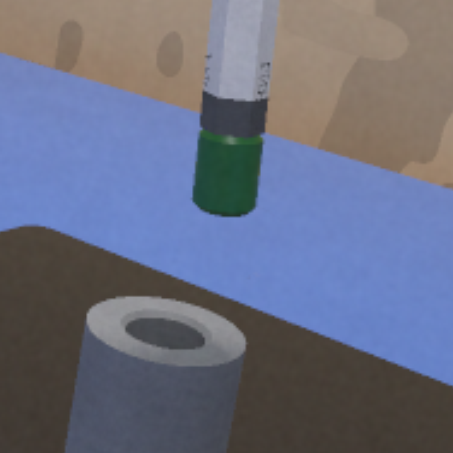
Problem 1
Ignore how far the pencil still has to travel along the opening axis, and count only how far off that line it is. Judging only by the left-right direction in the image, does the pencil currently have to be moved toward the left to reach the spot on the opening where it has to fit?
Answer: Yes

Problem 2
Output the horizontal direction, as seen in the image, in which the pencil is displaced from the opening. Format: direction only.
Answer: right

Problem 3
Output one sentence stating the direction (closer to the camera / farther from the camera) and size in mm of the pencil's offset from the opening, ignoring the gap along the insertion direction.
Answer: The pencil is 3.2 mm closer to the camera.

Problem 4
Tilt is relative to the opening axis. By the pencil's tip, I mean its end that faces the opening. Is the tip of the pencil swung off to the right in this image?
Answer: Yes.

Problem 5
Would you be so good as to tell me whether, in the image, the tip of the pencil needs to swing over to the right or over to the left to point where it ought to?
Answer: It needs to swing 3.9° over to the left.
